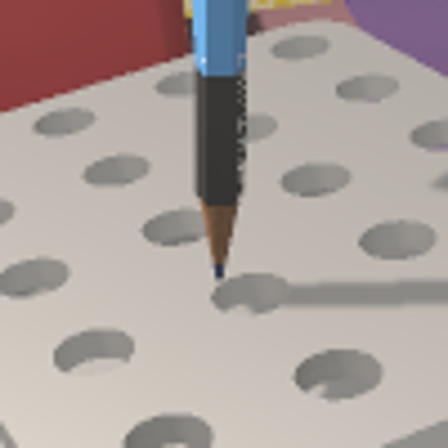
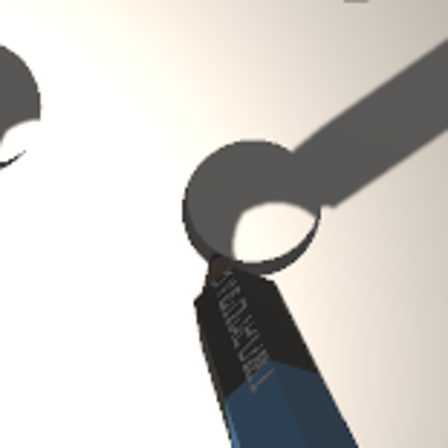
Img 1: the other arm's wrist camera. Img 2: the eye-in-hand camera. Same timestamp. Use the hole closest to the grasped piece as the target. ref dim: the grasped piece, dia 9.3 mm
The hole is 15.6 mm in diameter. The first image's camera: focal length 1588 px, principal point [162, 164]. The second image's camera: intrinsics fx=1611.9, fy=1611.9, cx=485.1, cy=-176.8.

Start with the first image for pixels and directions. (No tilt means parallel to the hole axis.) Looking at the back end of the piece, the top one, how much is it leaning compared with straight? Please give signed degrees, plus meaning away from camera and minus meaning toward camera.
-7.5°
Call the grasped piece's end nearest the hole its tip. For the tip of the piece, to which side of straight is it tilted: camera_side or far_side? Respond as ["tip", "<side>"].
["tip", "far_side"]
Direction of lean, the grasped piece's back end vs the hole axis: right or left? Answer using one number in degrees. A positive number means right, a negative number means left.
6.7
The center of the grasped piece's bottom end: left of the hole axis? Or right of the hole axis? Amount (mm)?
left, 5.8 mm
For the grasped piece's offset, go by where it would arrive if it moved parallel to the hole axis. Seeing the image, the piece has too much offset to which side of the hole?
The left
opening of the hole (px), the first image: [251, 293]
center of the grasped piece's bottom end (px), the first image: [219, 281]
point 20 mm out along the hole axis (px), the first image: [239, 203]
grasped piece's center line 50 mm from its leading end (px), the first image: [220, 55]
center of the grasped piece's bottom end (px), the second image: [215, 257]
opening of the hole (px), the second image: [251, 208]
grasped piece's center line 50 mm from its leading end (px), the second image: [281, 423]
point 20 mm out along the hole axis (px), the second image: [242, 256]
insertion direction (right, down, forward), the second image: [-0.10, 0.00, 1.00]
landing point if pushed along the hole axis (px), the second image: [217, 247]
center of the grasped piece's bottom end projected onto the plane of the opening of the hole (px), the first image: [221, 298]
